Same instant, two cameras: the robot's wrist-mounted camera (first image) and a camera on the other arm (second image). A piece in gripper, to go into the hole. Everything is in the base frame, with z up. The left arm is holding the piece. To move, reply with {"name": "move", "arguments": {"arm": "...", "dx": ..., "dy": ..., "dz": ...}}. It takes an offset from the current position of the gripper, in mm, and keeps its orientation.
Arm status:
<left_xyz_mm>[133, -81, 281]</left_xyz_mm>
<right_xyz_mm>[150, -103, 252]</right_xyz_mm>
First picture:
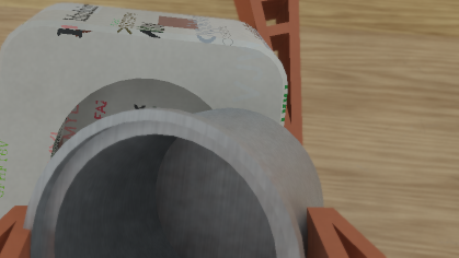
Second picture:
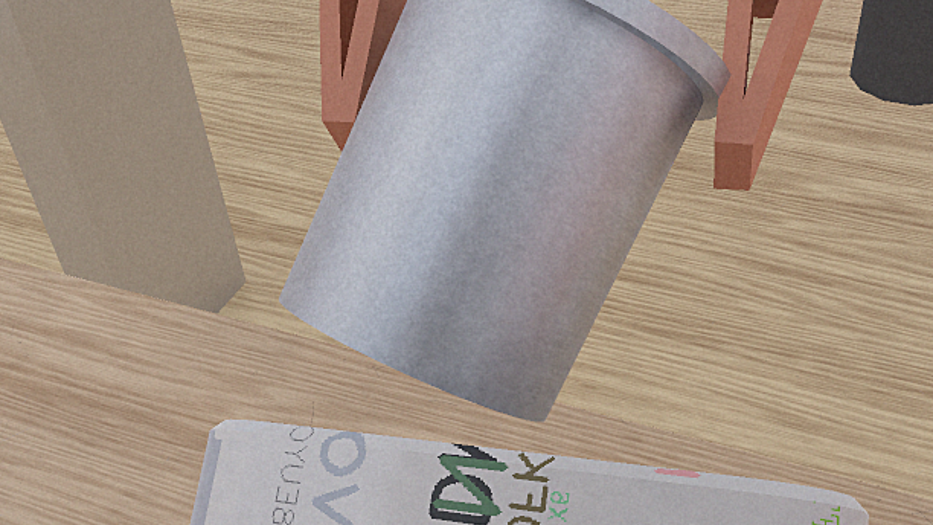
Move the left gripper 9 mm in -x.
{"name": "move", "arguments": {"arm": "left", "dx": -9, "dy": 0, "dz": 0}}
